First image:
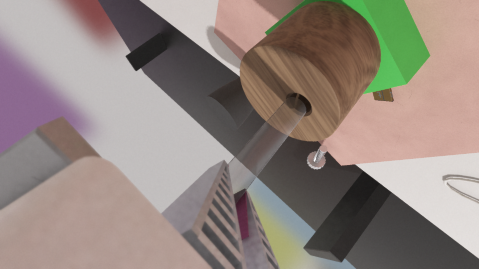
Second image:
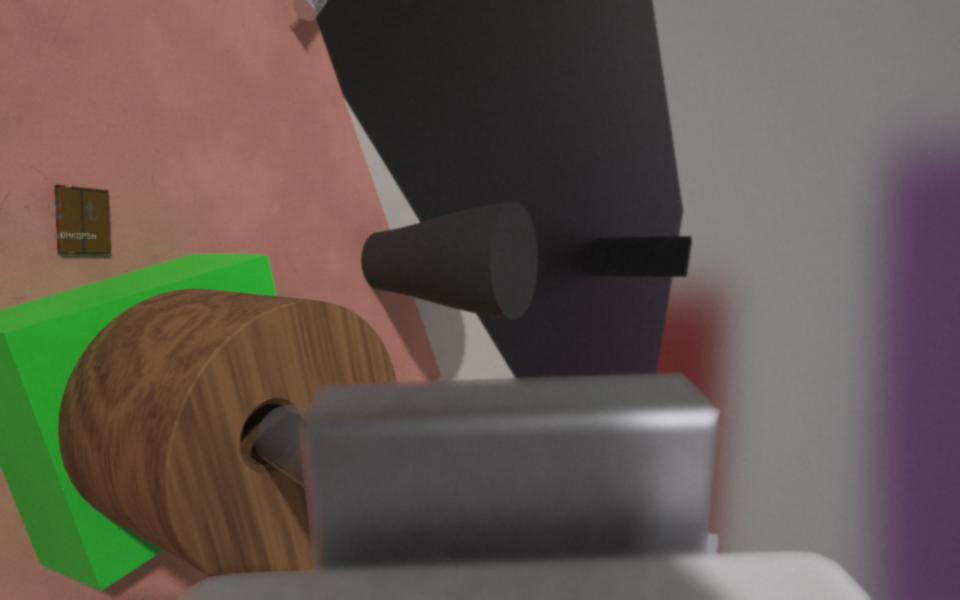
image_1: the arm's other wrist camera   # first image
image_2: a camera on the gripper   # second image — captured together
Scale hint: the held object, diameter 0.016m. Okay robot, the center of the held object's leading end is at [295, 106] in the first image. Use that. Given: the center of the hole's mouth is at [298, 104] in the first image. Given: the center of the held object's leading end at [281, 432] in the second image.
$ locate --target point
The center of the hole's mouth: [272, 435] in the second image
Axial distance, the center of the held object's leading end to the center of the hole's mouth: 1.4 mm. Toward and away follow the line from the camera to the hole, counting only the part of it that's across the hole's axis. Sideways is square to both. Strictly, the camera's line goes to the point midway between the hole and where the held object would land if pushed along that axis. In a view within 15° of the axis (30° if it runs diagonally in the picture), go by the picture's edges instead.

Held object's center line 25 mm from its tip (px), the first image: [277, 128]
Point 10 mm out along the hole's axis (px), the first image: [290, 114]
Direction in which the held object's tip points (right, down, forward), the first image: [0.58, -0.61, 0.54]
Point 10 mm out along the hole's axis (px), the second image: [296, 442]
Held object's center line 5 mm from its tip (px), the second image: [290, 438]
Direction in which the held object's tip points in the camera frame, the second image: [-0.72, -0.16, 0.67]
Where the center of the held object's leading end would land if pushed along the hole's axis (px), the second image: [278, 431]
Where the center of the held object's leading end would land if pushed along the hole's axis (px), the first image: [296, 105]

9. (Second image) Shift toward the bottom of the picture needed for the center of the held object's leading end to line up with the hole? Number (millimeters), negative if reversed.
1.3

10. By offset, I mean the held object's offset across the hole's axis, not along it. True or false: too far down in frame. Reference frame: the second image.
False

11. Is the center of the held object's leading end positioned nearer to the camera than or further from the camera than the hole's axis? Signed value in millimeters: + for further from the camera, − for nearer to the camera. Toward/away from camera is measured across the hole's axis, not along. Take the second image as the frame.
1.4

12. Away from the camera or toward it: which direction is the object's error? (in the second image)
Away from the camera.

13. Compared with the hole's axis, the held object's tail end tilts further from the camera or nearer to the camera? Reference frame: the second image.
Nearer

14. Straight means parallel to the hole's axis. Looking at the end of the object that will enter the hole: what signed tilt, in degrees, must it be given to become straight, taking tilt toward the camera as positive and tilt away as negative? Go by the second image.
6°

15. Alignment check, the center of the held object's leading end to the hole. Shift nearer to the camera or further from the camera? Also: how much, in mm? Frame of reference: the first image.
1.8 mm nearer

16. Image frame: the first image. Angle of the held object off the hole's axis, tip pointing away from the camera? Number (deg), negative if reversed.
10

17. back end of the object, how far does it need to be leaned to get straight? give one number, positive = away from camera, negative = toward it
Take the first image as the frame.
+10°
